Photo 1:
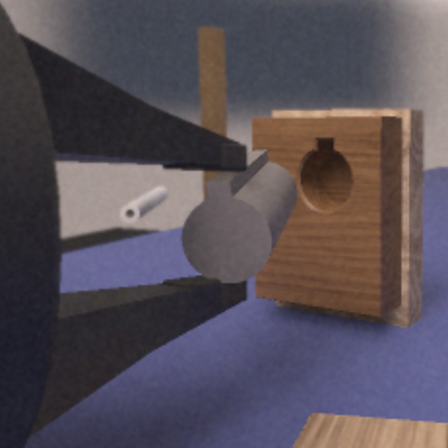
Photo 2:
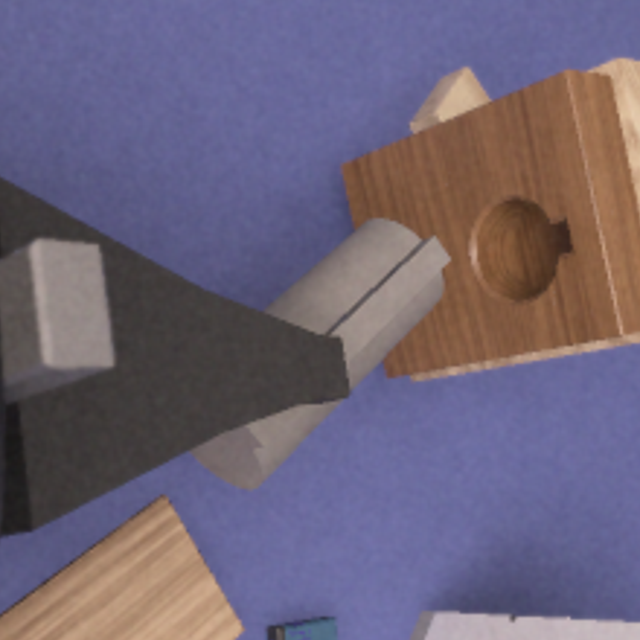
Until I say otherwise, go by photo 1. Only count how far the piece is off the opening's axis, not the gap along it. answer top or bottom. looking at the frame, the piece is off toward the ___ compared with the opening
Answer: bottom
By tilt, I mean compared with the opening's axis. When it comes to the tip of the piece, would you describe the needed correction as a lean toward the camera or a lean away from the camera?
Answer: Toward
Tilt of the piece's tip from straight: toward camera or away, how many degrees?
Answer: Away, 27°
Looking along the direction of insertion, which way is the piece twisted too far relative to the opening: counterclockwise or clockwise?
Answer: counterclockwise
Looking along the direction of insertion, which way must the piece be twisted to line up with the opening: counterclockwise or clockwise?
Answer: clockwise
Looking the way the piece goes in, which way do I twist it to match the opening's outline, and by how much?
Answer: Clockwise, 4°
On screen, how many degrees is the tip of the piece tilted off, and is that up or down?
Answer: 10°, up
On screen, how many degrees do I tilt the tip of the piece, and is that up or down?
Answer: 10°, down
